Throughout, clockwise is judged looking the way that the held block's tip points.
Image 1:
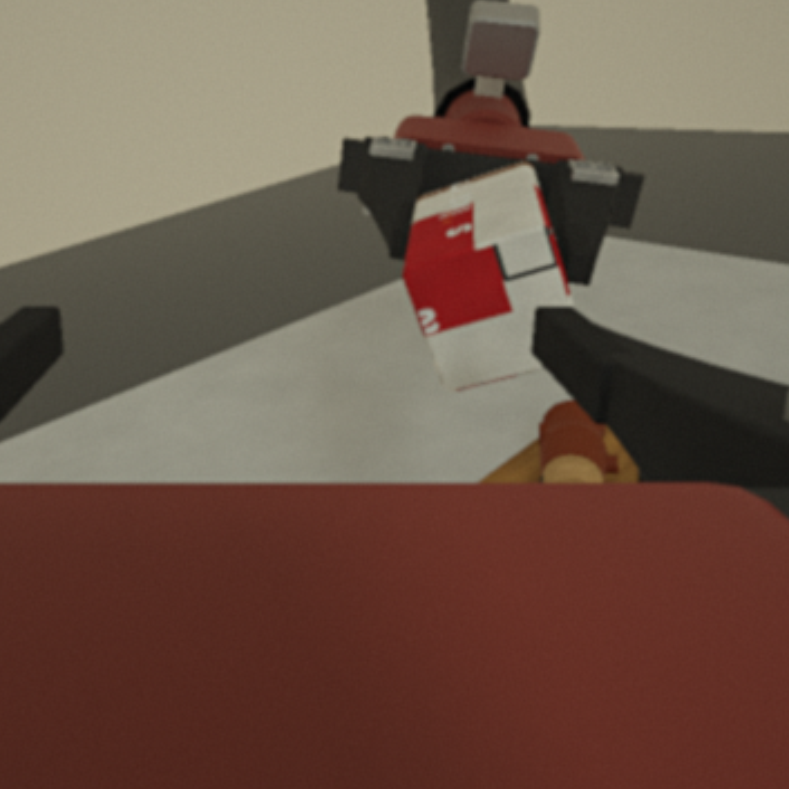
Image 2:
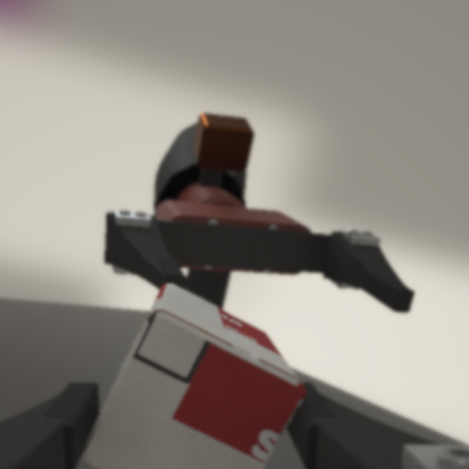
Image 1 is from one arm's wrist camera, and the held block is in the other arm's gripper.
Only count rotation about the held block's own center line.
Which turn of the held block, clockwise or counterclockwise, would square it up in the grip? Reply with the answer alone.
Counterclockwise

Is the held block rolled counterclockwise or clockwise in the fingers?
Clockwise
